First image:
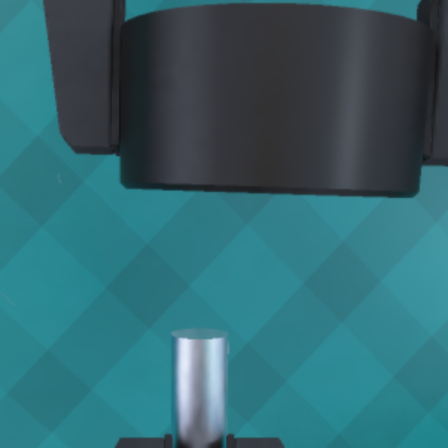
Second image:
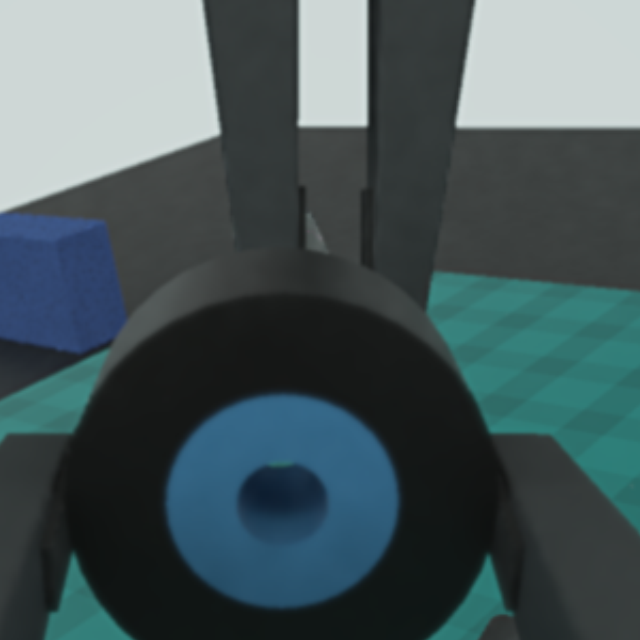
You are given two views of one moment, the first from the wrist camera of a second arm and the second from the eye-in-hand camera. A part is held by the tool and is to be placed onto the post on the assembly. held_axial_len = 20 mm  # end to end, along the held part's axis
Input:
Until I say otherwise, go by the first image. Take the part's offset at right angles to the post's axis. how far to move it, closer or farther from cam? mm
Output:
farther, 2.0 mm
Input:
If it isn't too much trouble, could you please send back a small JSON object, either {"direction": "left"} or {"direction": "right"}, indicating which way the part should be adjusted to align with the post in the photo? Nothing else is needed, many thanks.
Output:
{"direction": "left"}
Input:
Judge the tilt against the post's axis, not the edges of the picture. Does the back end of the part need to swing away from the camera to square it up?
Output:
No
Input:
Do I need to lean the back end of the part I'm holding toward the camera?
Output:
Yes.
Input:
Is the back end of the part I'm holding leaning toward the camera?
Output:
No.
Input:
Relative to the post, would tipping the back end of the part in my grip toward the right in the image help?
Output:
No
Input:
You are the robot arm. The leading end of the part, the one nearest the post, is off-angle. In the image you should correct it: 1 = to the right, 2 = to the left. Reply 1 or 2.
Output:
1
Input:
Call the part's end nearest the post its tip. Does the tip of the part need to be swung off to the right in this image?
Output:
Yes.
